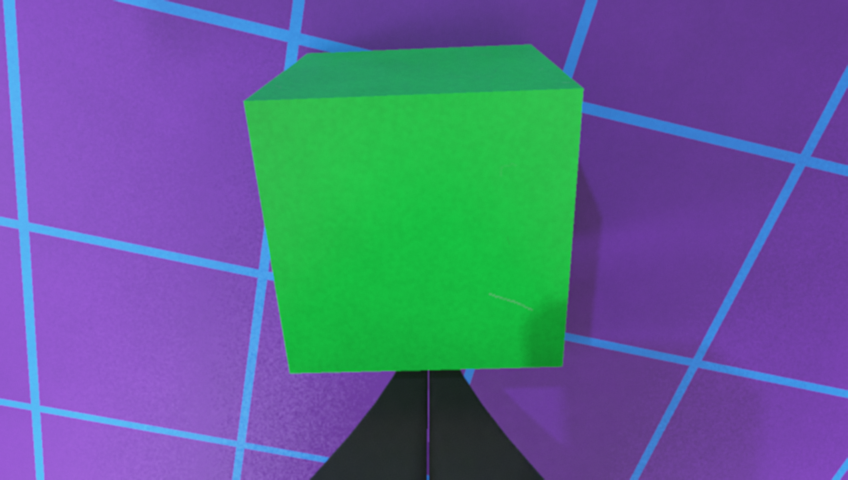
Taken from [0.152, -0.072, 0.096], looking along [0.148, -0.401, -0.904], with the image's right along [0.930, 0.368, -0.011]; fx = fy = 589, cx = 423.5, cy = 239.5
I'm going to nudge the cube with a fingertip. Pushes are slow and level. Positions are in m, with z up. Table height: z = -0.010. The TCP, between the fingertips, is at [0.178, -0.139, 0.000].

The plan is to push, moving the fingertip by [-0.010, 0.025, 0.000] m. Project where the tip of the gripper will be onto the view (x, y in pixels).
[427, 237]

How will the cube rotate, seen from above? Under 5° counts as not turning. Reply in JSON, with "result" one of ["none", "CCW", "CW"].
{"result": "none"}
